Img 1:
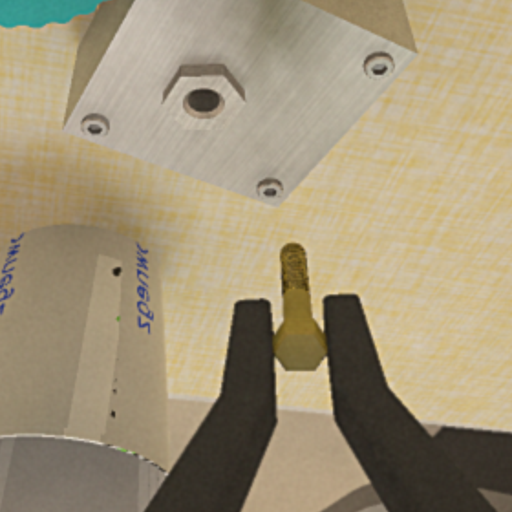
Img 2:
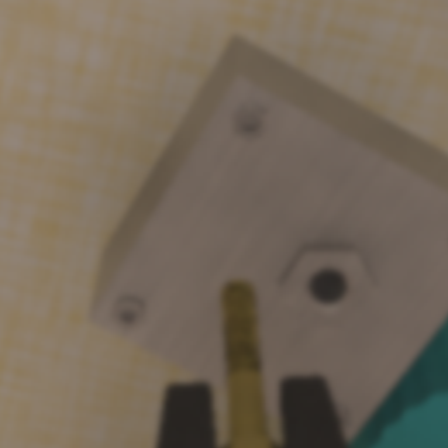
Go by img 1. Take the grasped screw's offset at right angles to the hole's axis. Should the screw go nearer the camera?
Yes

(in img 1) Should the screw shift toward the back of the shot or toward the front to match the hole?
Toward the front

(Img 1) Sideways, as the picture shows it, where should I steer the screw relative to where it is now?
Further left

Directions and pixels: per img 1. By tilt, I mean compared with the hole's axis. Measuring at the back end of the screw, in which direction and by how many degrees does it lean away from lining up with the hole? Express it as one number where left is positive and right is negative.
+2°

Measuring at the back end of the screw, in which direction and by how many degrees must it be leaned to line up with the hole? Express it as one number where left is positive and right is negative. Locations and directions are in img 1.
-2°

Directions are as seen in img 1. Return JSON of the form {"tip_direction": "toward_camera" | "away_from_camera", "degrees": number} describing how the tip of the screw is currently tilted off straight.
{"tip_direction": "away_from_camera", "degrees": 23}
